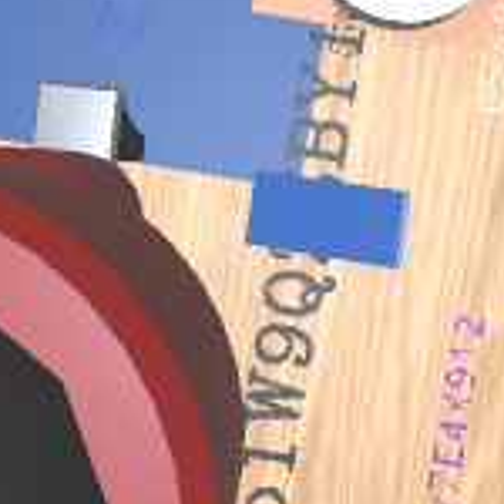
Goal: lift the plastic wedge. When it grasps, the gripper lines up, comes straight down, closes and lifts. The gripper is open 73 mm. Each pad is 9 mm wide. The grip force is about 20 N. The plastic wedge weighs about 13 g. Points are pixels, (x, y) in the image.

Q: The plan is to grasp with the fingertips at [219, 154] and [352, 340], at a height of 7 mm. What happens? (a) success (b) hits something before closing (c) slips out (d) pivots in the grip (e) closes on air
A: c
